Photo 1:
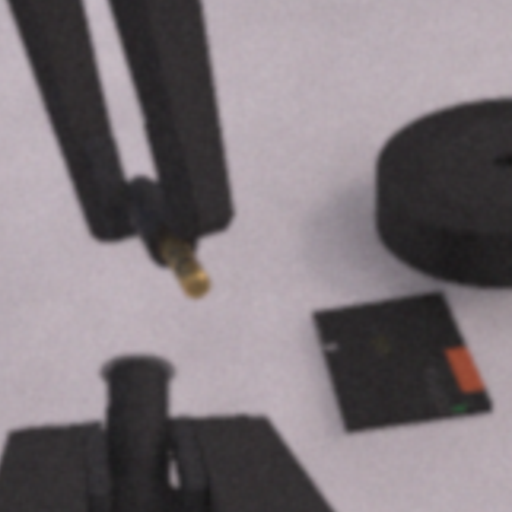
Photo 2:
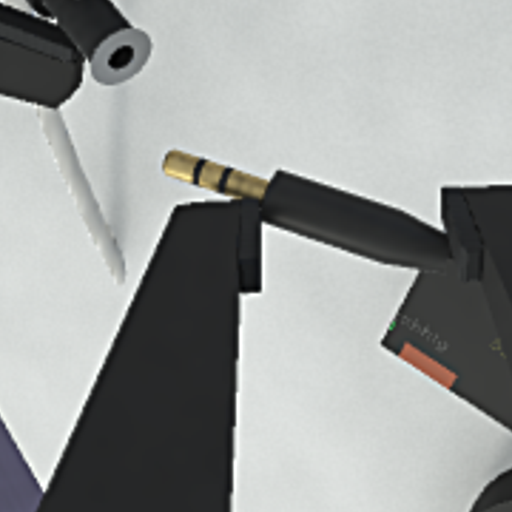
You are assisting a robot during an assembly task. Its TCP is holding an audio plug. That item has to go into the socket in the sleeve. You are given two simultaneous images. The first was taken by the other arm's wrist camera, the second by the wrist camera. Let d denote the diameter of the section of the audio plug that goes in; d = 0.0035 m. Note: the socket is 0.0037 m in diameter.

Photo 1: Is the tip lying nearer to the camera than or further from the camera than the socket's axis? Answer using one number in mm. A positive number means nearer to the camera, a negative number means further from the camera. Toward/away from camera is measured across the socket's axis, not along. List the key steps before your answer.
Photo 1: tip at [198, 288], socket at [137, 373]
Photo 2: tip at [166, 160], socket at [121, 57]
Let g be the gap along the axis, d the offset away from photo 1's camera, and s the offset to the right in photo 1
s ≈ 7.1 mm
In photo 1 it looks 10.1 mm out along the axis: 0.87 g - 0.49 d + 0.02 s = 10.1
In photo 2 it looks 13.4 mm out along the axis: 0.77 g + 0.44 d + 0.47 s = 13.4
Solving: g = 12.3 mm, d = 1.4 mm
So: -1.4
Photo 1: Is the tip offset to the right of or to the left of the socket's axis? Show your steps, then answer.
Tip at [198, 288], socket at [137, 373]
Gap along the axis ≈ 12.2 mm
Pushed straight in, it lands at [201, 378]
Its miss has a component of 63.2 px to the right
Scale that way ≈ 8.86 px/mm
Offset = 63.2 / 8.86 = 7.1 mm
So: Right
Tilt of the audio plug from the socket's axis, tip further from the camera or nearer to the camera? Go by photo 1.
Nearer
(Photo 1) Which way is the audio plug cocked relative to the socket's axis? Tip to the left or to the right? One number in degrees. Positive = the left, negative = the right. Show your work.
Tip at [198, 288]
30 mm back along its center line: [148, 203]
If it were straight, that would be at [191, 96]
The difference has a component of 44.5 px to the left
At about 7.36 px/mm, that's 44.5 / 7.36 = 6.0 mm
Its rear end leans asin(6.0 / 30) = 12° that way, so its tip points to the right
So: -12
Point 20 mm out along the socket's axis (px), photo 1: [137, 229]
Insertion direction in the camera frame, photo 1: [-0.03, 0.90, -0.44]
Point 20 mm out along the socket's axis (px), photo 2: [206, 162]
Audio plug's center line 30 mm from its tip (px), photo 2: [395, 237]
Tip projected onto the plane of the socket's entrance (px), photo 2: [118, 99]
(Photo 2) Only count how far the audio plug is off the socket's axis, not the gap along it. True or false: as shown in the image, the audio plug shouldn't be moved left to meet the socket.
True
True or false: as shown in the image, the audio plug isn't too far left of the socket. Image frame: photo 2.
False
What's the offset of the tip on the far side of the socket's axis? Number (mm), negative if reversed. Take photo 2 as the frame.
6.3
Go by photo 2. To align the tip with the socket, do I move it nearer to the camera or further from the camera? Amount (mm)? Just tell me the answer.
Nearer, 6.3 mm
